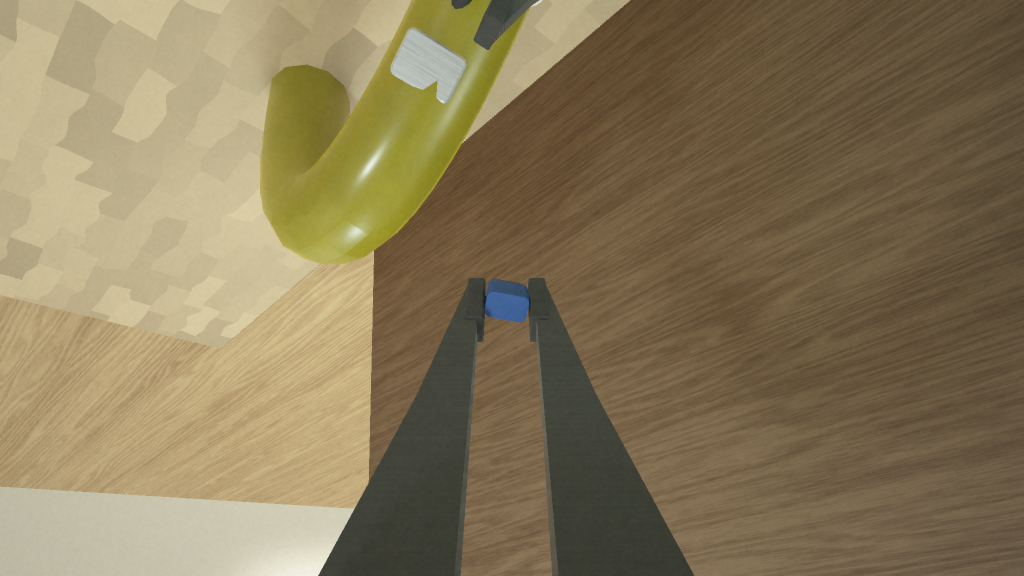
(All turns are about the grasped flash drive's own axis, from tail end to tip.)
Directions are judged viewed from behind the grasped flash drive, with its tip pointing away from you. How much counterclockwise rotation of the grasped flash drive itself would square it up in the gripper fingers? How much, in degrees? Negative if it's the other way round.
11
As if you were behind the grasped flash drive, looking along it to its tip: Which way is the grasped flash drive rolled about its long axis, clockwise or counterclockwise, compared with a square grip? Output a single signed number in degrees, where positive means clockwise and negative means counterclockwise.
11
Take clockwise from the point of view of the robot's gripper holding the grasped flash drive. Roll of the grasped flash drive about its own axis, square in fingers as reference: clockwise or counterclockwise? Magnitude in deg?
clockwise, 11°
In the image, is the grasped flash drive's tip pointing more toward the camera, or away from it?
away
